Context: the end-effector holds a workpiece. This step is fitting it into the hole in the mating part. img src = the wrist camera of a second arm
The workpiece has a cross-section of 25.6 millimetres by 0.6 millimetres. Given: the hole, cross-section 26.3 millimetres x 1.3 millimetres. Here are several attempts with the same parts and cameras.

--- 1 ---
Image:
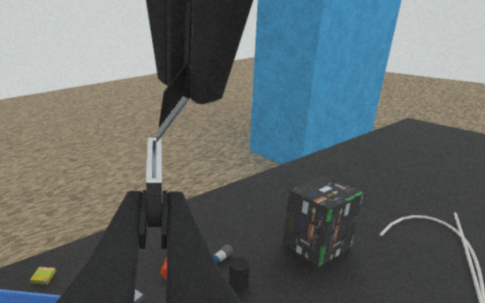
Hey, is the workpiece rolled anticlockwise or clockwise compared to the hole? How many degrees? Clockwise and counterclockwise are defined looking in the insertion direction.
32° clockwise
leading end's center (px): (176, 115)
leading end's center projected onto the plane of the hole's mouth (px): (175, 160)

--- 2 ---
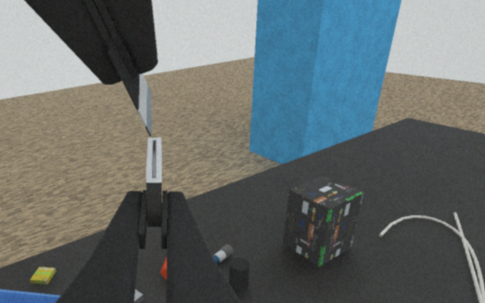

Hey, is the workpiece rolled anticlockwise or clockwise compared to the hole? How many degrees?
0°
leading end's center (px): (150, 112)
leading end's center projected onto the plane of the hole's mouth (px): (152, 166)

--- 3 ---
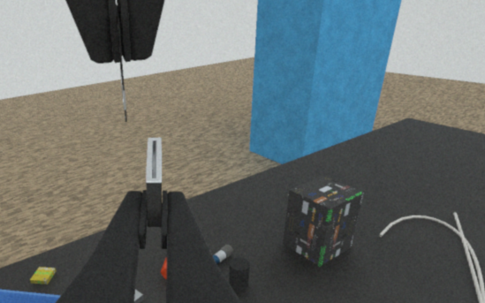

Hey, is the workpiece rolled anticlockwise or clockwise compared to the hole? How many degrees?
7° anticlockwise
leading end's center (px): (124, 105)
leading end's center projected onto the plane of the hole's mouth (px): (129, 163)

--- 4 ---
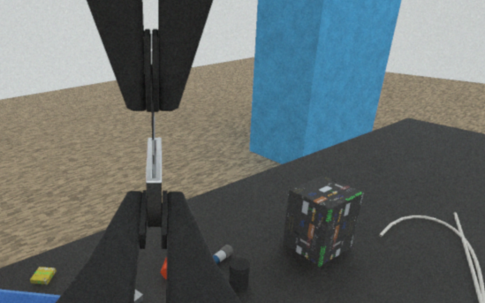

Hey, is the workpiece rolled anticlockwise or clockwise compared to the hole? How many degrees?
0°
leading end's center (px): (153, 145)
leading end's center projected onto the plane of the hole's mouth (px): (154, 157)

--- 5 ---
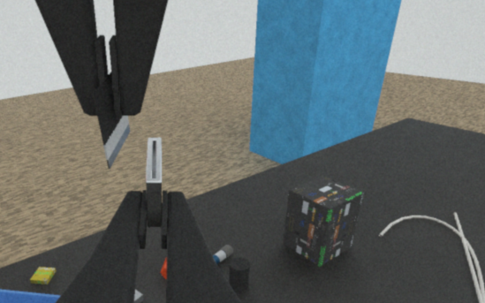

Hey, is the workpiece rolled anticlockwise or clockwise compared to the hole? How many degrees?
13° clockwise
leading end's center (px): (120, 148)
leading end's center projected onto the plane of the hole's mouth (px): (120, 156)

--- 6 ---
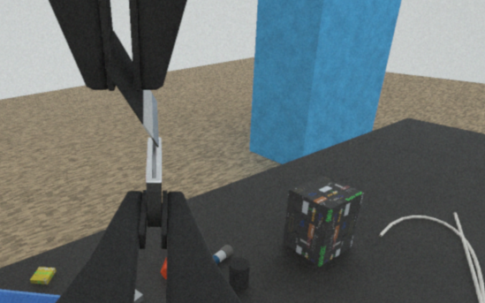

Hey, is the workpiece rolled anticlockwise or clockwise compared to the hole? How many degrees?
0°
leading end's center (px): (157, 122)
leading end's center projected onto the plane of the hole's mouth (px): (157, 168)

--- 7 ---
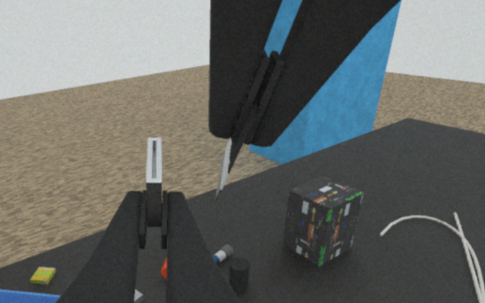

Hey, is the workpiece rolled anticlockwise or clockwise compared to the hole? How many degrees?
13° clockwise
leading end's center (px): (219, 176)
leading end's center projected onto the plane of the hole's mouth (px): (217, 195)

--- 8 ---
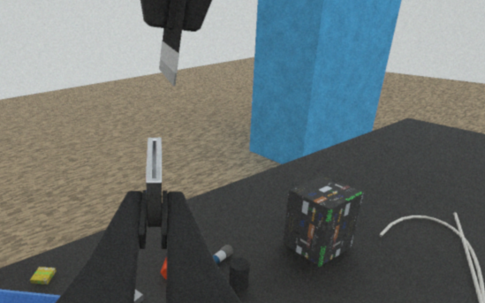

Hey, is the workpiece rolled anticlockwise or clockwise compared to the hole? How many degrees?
10° anticlockwise
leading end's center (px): (166, 76)
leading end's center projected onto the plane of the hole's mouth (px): (166, 150)
